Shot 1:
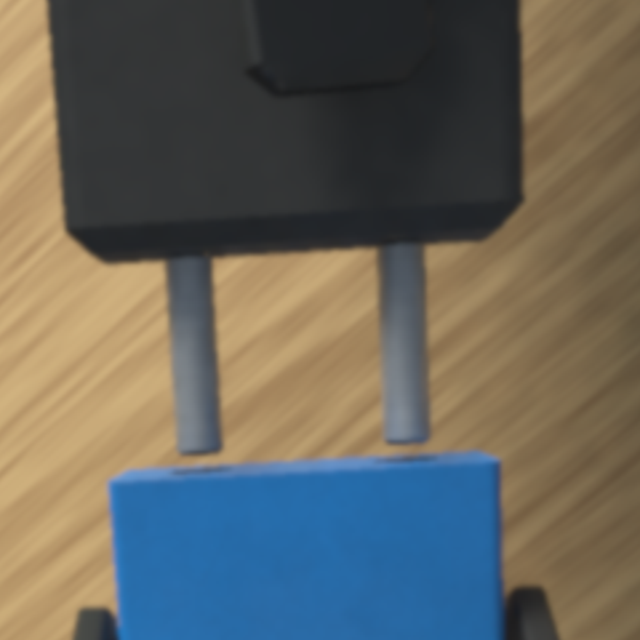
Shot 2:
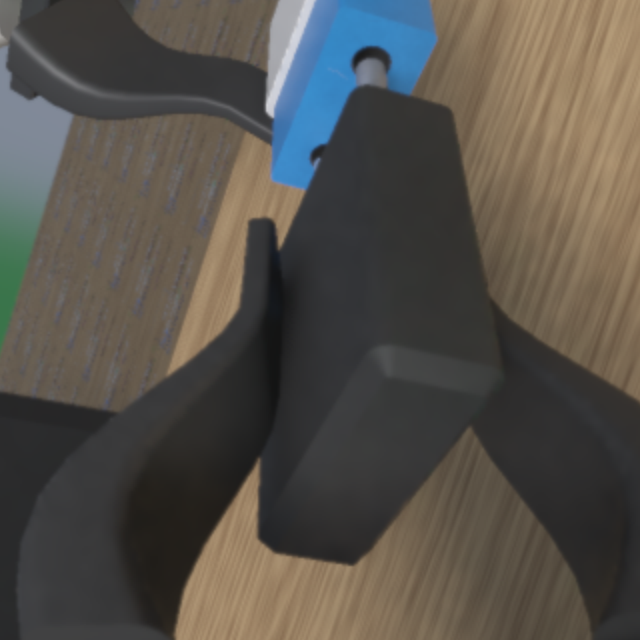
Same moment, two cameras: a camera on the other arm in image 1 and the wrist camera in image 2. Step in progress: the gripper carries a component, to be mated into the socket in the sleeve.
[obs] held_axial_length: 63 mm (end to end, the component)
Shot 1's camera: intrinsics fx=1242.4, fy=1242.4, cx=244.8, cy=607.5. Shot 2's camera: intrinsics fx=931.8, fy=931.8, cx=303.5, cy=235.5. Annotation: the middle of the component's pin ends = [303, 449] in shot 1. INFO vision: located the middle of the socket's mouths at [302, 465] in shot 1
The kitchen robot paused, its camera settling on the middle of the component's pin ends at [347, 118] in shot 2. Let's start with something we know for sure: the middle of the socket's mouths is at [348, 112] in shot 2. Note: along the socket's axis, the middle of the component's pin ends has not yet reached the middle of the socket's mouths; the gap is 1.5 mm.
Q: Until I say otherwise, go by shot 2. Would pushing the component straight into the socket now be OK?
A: Yes. It's lined up and straight, so guide it straight in.

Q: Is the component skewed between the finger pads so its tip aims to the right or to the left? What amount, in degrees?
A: 0 degrees

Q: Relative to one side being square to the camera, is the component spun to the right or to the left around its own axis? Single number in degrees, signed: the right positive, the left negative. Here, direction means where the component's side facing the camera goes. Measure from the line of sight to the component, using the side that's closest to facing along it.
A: +23

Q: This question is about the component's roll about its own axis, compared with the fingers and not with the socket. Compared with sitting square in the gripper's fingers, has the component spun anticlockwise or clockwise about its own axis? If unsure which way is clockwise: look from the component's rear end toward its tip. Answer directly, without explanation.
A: clockwise
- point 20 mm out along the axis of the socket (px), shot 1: [291, 241]
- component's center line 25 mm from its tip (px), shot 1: [289, 165]
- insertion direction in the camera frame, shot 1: [0.06, 0.98, 0.18]
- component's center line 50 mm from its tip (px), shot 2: [362, 382]
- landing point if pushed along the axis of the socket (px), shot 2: [347, 113]
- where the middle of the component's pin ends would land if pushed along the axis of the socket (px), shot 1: [304, 465]
